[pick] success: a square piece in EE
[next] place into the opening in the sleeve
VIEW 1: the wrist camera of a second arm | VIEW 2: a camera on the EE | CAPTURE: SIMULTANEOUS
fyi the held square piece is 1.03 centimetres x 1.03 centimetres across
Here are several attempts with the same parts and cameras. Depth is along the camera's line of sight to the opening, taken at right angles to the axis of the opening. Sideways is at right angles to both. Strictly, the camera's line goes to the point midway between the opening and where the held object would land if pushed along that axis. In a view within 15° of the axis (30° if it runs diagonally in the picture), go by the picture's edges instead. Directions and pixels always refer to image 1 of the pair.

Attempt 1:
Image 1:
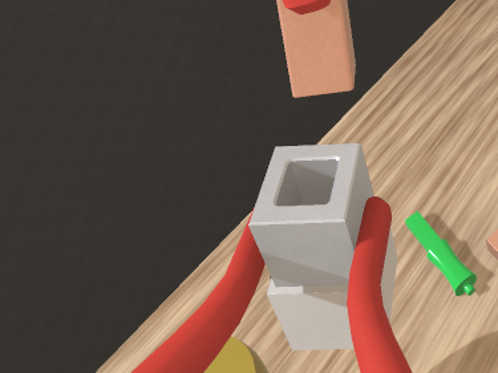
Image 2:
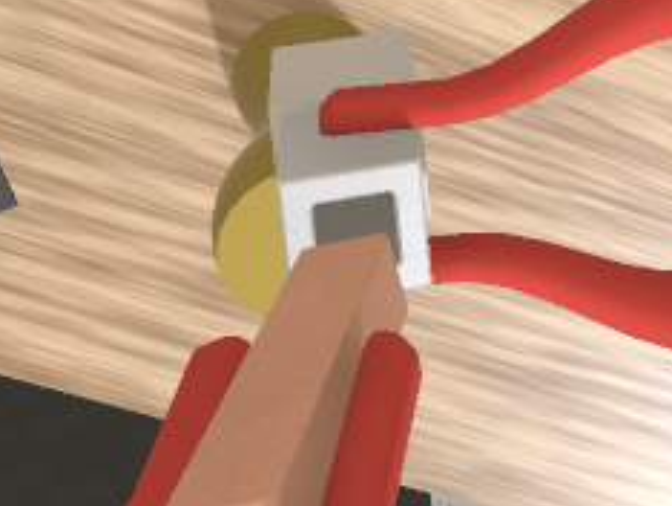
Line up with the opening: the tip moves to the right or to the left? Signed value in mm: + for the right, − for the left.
-8.3
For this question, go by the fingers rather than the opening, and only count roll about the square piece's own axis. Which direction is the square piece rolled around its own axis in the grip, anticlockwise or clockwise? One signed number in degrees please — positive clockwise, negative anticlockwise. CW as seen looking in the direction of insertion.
-9.7
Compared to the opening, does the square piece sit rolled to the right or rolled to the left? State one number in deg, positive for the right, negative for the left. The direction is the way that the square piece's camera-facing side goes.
9.7
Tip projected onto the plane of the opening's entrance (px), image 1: [352, 177]

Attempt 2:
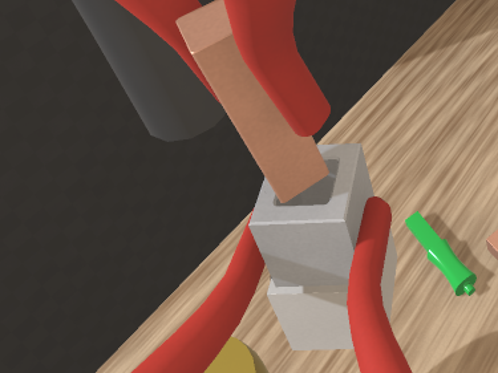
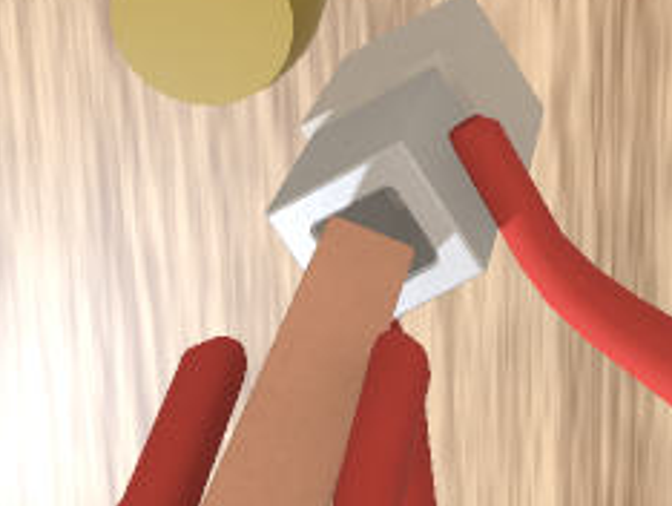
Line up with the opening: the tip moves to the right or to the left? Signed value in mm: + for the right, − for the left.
1.4
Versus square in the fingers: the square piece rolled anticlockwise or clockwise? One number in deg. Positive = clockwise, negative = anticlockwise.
27.6
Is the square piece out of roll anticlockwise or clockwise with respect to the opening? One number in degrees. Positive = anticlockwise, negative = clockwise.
35.5
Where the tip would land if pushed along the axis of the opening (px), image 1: [300, 181]

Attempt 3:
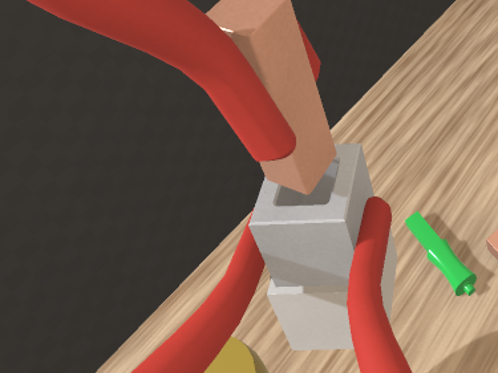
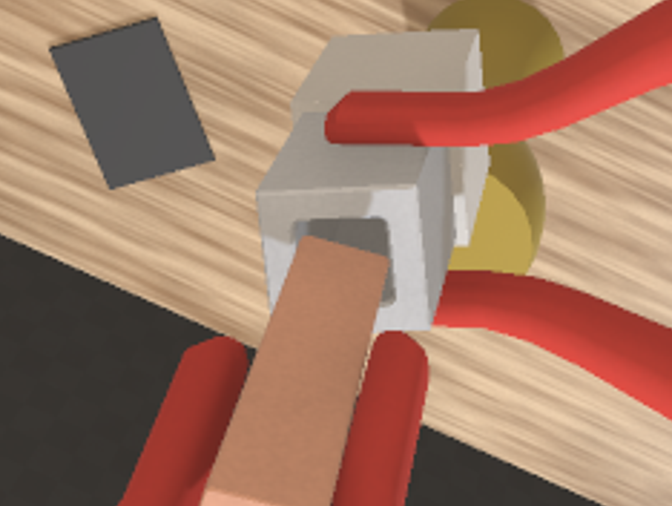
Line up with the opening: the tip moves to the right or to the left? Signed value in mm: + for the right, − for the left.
0.1
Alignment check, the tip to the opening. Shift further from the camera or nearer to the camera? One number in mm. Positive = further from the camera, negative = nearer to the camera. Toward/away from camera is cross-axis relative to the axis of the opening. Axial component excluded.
-0.1
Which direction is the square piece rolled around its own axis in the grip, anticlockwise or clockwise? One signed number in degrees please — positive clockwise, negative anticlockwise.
22.0
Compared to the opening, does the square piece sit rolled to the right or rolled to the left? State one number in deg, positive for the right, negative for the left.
-22.0
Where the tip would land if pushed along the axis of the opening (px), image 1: [307, 180]

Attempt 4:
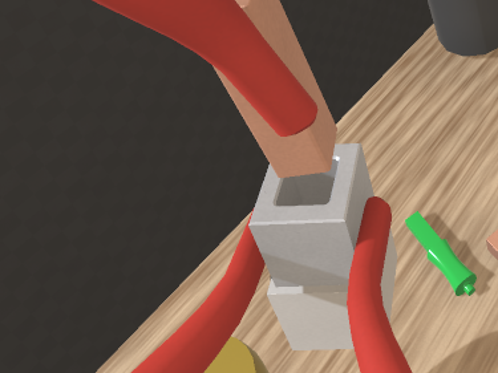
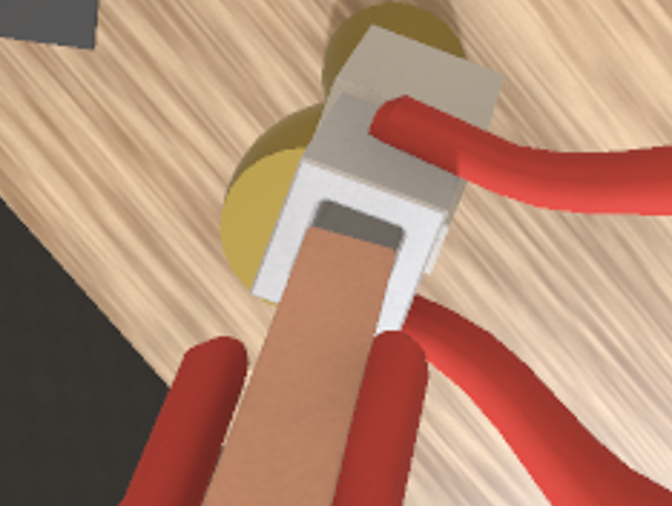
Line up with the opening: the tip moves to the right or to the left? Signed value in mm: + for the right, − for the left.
-1.8
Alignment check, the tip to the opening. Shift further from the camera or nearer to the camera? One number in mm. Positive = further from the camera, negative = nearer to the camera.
1.4
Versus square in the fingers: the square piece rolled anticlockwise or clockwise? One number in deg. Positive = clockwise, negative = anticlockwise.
22.5
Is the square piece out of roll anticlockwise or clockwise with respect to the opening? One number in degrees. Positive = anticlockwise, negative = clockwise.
2.5
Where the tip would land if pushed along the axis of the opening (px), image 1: [318, 181]
